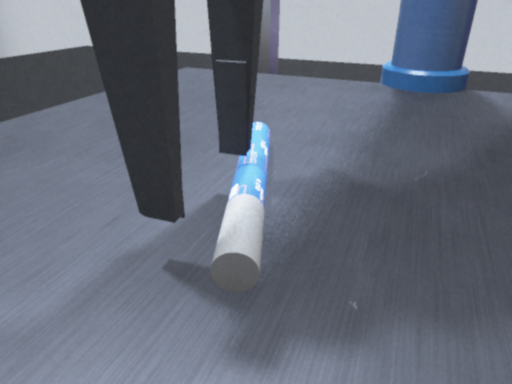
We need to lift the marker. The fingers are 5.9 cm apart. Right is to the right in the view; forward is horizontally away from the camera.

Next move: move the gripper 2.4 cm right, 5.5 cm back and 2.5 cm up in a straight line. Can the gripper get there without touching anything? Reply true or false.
true
